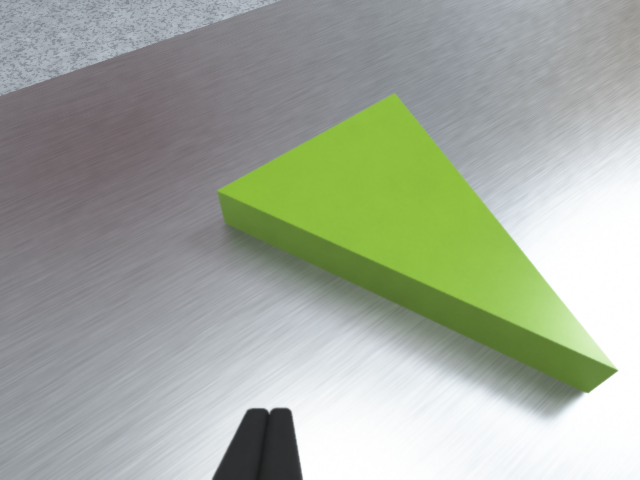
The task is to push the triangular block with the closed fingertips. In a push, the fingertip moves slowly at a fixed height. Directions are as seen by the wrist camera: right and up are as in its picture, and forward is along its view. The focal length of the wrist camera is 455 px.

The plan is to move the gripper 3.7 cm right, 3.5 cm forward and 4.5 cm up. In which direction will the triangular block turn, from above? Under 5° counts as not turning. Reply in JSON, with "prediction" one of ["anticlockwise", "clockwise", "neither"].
{"prediction": "anticlockwise"}

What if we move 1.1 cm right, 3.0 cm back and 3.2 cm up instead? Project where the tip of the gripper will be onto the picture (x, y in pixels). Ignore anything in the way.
(319, 299)

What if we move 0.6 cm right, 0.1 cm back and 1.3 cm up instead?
(297, 368)

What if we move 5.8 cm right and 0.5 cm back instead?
(537, 434)
